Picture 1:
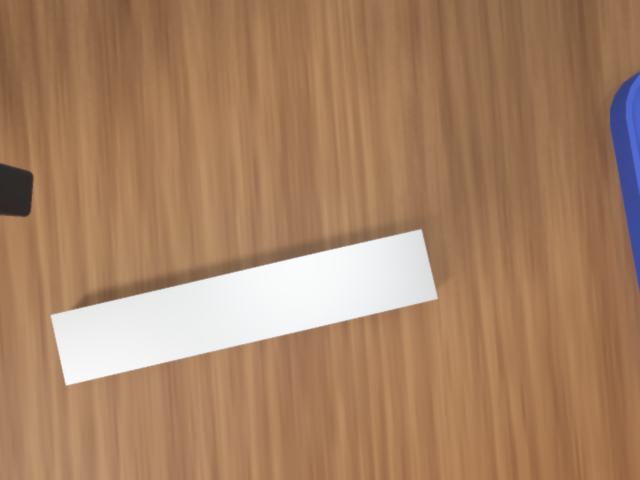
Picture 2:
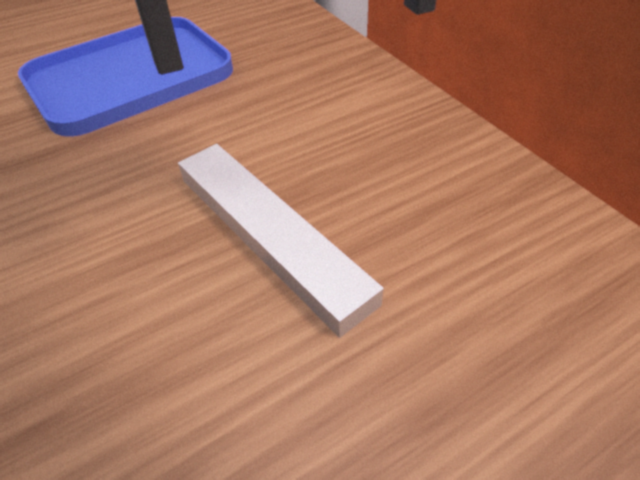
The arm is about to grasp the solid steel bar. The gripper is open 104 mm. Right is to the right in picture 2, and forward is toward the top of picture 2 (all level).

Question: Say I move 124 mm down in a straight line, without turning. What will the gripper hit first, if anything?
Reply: Nothing
